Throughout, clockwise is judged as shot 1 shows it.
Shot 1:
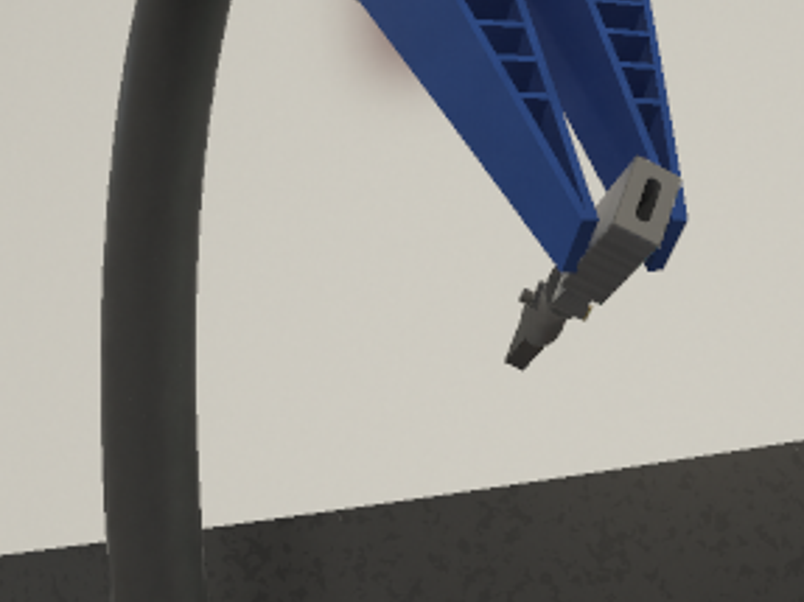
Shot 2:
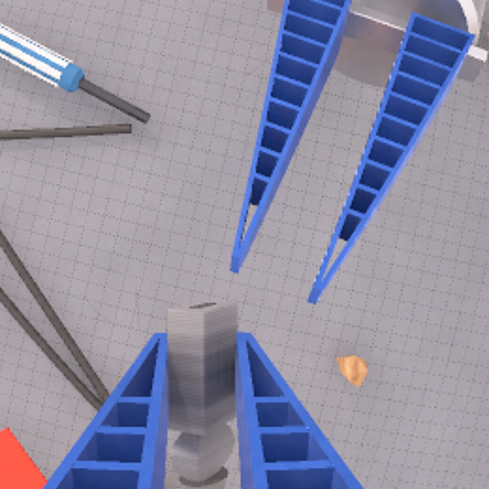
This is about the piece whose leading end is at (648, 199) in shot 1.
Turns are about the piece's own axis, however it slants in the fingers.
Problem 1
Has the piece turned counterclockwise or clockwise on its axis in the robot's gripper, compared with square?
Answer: Clockwise
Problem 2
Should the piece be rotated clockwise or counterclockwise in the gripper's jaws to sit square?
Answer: Counterclockwise
